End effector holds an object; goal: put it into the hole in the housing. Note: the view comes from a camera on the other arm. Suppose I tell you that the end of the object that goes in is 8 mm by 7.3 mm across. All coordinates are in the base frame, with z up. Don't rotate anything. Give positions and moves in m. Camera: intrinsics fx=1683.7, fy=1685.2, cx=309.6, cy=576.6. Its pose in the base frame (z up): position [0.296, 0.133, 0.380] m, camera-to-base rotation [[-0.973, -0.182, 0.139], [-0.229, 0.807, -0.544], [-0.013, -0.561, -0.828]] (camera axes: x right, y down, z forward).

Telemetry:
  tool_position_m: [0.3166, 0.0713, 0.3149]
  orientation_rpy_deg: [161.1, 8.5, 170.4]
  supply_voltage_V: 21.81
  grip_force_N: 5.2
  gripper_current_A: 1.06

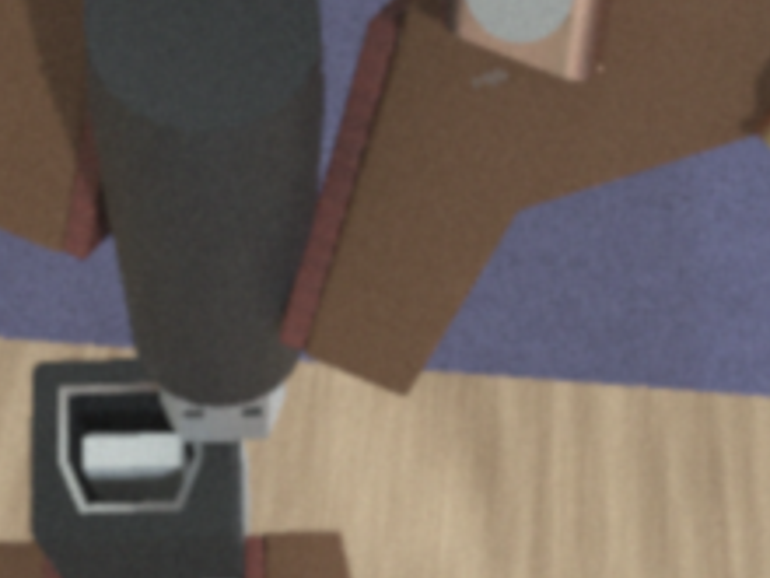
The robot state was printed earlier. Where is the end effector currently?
[0.3166, 0.0713, 0.3149]
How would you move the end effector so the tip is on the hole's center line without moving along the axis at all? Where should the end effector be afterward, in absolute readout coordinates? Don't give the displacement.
[0.3221, 0.0754, 0.3138]
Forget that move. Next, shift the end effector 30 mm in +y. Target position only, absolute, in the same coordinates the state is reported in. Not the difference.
[0.3166, 0.1013, 0.3149]
